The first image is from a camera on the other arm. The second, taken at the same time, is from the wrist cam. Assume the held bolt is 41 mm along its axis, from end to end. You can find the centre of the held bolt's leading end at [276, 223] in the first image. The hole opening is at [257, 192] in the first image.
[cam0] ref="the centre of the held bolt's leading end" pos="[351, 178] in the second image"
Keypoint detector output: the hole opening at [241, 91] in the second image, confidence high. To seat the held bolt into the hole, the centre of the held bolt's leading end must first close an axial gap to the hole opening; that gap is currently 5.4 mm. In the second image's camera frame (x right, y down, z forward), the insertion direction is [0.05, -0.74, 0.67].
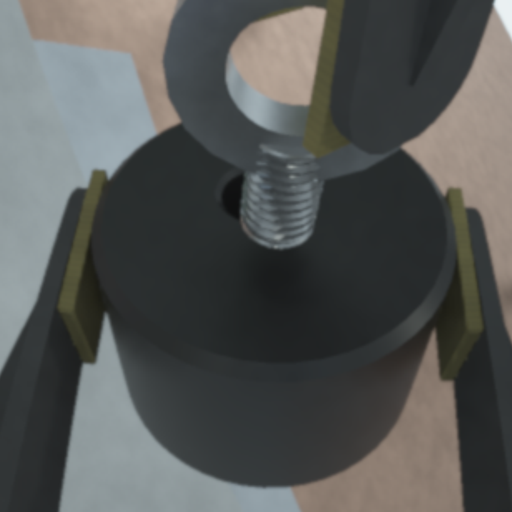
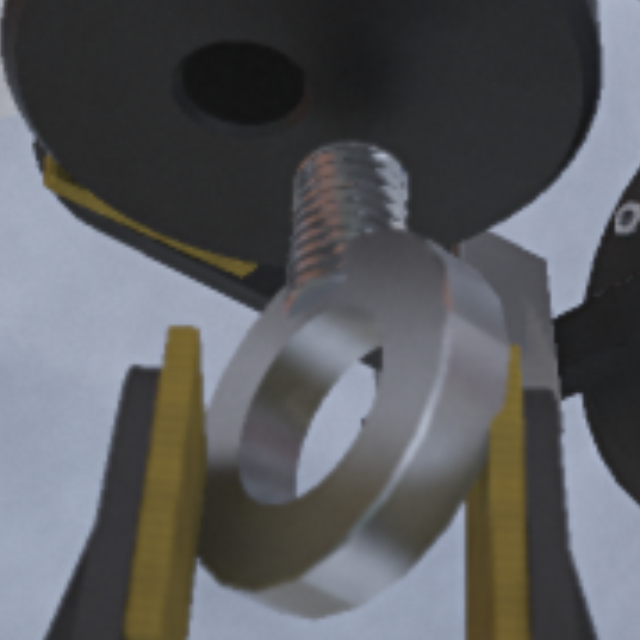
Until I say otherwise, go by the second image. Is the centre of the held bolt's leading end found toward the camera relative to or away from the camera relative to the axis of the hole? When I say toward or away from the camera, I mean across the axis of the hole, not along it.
Away

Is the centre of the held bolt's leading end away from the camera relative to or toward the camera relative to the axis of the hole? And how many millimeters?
Away, 4 mm

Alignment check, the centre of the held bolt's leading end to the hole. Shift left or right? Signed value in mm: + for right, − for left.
-10

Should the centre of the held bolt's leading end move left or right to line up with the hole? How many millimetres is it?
Left, 10 mm

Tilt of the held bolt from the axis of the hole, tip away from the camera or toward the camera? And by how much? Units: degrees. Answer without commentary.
Away, 5 degrees

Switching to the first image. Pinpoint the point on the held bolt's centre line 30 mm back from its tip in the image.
[308, 29]

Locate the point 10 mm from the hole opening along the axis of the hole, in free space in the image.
[258, 143]

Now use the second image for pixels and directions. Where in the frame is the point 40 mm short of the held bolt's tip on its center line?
[328, 577]

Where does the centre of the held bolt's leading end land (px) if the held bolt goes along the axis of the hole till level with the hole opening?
[354, 133]

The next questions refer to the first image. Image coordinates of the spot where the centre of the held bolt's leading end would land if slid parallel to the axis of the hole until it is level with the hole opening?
[275, 248]

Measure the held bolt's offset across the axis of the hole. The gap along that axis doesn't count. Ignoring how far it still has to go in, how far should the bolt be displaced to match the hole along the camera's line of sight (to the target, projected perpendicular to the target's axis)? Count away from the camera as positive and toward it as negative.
+11 mm

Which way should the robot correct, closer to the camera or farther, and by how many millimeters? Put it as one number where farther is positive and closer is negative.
+11 mm

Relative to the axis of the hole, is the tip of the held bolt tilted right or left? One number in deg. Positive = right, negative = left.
-4

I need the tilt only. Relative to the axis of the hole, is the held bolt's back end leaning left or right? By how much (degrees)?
Right, 4 degrees
